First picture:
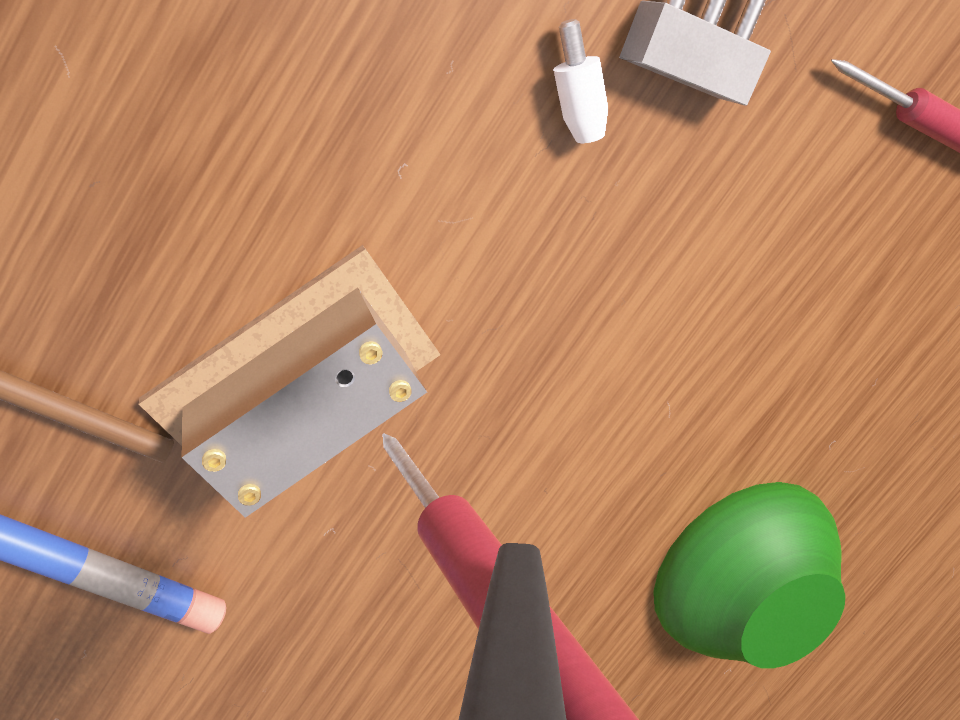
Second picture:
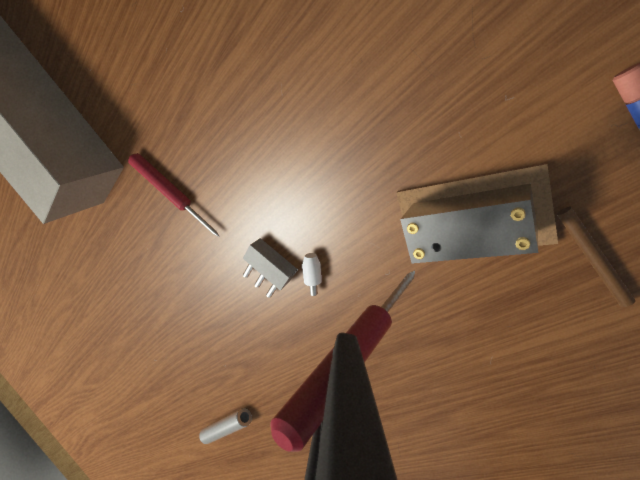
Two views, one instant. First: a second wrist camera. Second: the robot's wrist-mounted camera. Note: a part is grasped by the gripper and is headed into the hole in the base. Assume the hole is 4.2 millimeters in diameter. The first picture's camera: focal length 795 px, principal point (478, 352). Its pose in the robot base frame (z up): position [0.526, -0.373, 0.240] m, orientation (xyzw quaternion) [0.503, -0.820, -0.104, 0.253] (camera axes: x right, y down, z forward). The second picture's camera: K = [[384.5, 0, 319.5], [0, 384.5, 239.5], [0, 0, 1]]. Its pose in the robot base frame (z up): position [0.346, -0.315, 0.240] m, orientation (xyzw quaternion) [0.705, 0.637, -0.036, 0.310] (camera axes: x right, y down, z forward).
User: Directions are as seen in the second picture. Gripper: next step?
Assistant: Swing the part's rear end 6° right and 5° towards the camera, pivoting on its tip. Shift the part 3.8 mm right. Then slide it straight in.
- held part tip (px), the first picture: (383, 434)
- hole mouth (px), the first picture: (345, 378)
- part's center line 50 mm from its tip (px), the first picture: (472, 559)
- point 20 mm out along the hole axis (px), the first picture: (359, 416)
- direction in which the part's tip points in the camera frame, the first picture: [-0.41, -0.35, 0.85]
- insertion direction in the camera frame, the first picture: [-0.31, -0.42, 0.85]
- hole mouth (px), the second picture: (436, 247)
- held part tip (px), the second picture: (414, 271)
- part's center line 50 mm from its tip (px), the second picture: (362, 337)
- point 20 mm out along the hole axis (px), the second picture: (427, 265)
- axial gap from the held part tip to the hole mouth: 29.3 mm
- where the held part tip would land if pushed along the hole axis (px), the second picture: (428, 244)
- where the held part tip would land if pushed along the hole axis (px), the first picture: (359, 376)

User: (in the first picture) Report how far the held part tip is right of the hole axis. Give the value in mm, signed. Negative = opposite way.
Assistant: 3.7

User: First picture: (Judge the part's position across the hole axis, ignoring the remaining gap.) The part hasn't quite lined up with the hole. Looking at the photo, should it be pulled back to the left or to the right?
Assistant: It should be pulled back to the left.
